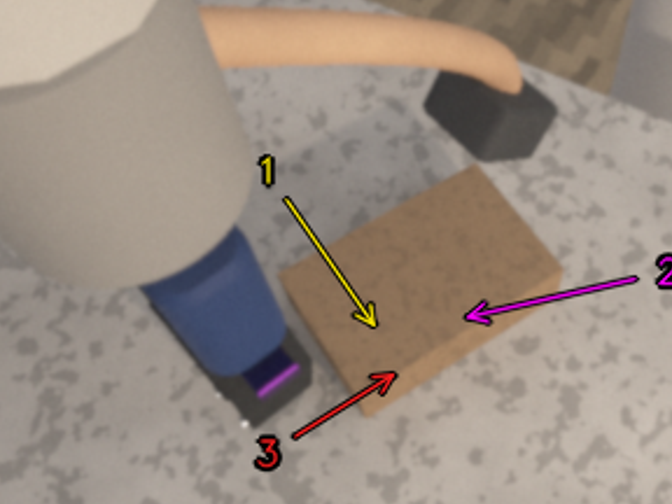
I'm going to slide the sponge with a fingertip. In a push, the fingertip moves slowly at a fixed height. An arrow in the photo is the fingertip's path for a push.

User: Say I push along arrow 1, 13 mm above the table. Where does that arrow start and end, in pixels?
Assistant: From (286, 199) to (373, 324)

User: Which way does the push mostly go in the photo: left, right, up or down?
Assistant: down

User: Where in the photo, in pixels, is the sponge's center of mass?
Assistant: (423, 286)

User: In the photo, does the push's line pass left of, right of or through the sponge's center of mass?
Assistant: Left of it

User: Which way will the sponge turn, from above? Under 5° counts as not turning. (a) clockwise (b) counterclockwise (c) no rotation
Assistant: b
